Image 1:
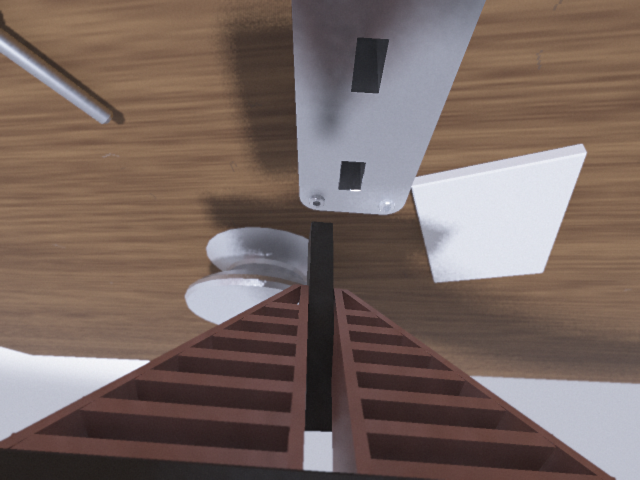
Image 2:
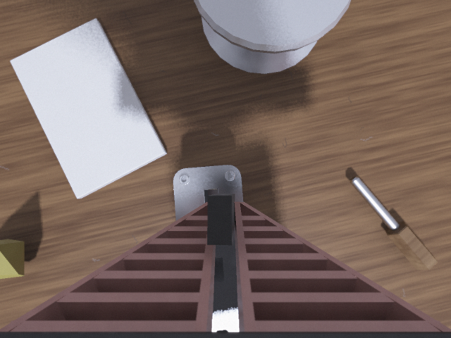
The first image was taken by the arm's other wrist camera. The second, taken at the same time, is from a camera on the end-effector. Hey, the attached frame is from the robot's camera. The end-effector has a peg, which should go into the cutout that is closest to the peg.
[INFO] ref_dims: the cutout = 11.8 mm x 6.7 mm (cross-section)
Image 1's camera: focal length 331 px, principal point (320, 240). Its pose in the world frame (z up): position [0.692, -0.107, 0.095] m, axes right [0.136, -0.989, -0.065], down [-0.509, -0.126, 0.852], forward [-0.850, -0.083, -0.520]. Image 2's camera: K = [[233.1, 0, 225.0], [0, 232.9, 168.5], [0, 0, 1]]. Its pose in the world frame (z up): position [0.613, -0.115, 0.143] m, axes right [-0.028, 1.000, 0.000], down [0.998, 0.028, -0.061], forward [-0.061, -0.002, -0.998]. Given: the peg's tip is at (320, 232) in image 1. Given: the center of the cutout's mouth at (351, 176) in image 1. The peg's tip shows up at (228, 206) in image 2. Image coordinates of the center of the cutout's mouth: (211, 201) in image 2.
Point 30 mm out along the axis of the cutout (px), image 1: (349, 270)
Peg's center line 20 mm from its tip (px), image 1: (318, 310)
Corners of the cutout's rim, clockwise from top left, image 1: (341, 161), (366, 162), (360, 190), (338, 189)
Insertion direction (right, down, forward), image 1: [0.06, -0.85, 0.52]
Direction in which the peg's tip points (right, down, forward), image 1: [0.01, -0.87, 0.49]
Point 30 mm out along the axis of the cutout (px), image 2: (206, 208)
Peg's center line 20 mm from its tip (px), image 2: (225, 210)
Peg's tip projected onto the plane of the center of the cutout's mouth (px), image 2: (227, 202)
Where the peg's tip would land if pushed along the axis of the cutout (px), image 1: (324, 172)
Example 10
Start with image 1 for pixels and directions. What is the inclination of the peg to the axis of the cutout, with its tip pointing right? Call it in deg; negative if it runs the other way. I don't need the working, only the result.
-3
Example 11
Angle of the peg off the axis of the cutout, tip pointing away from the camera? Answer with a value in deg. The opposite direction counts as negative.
-2
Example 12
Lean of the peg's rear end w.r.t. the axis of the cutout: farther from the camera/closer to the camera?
Farther
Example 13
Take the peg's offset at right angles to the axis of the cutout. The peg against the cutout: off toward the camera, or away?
toward the camera
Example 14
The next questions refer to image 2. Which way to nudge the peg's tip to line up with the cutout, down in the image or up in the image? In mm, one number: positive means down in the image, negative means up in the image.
0
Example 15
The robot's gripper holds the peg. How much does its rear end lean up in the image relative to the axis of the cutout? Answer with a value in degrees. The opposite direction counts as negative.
2
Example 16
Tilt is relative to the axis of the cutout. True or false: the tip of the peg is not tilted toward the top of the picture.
True
